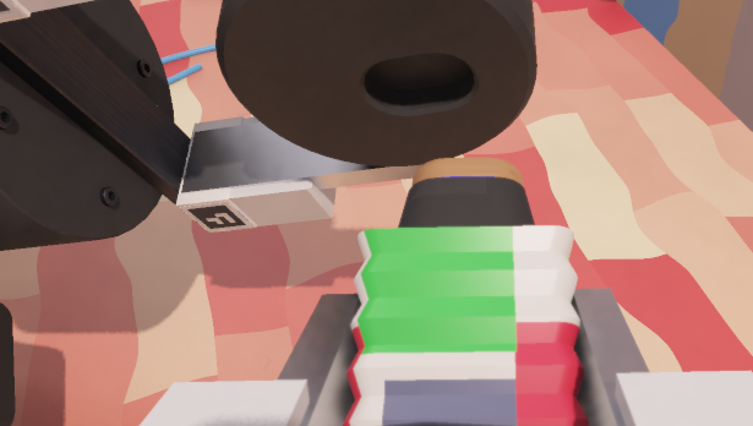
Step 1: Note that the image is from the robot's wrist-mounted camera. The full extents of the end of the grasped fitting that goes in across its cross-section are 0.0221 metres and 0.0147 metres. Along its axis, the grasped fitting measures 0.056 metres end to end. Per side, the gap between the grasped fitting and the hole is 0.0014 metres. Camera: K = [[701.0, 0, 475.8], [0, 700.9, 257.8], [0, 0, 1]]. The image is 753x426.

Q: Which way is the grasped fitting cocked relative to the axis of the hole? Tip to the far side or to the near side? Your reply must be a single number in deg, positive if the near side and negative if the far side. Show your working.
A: Tip at (467, 177)
30 mm back along its center line: (467, 317)
If it were straight, that would be at (468, 317)
The difference has a component of 0.3 px to the near side
At about 2.04 px/mm, that's 0.3 / 2.04 = 0.1 mm
Its tail end leans asin(0.1 / 30) = 0° that way
Answer: 0

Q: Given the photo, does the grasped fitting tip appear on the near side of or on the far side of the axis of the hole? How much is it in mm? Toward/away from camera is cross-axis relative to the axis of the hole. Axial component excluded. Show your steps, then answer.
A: Tip at (467, 177), hole at (419, 86)
Gap along the axis ≈ 27.1 mm
Pushed straight in, it lands at (466, 72)
Its miss has a component of 15.5 px to the near side
Scale that way ≈ 3.05 px/mm
Offset = 15.5 / 3.05 = 5.1 mm
Answer: Near side, 5.1 mm

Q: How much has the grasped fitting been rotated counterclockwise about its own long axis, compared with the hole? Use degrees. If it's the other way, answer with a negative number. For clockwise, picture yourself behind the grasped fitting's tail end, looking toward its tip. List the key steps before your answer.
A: Across its tip, its midline runs from (416, 178) to (519, 176)
Matched to the hole, that would run from (418, 184) to (518, 171)
So it's rolled about 12° clockwise
Answer: -12
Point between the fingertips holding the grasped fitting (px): (467, 341)
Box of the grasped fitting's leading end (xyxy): [415, 157, 519, 196]
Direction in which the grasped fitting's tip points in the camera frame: [-0.01, -0.89, 0.45]
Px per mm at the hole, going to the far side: 3.0
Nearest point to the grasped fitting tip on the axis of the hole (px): (416, 190)
